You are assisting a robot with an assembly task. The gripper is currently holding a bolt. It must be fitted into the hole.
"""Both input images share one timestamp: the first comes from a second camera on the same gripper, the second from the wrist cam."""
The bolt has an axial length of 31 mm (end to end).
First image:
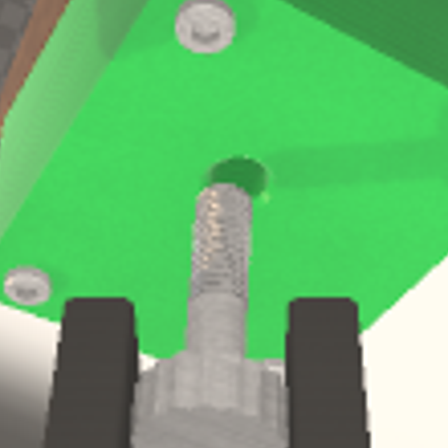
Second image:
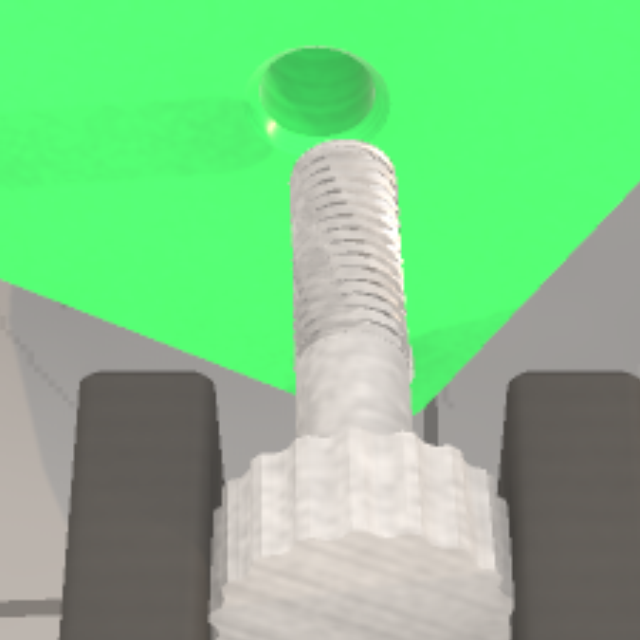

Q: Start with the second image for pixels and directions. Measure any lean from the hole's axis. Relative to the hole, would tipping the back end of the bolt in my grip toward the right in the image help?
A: No
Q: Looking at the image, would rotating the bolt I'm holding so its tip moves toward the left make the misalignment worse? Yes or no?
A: Yes
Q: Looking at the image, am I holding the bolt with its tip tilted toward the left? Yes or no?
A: Yes
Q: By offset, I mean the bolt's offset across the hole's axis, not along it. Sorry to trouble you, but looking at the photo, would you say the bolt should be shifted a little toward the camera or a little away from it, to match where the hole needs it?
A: toward
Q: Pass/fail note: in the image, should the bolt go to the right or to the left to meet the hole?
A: To the left
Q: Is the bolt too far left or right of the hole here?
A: right
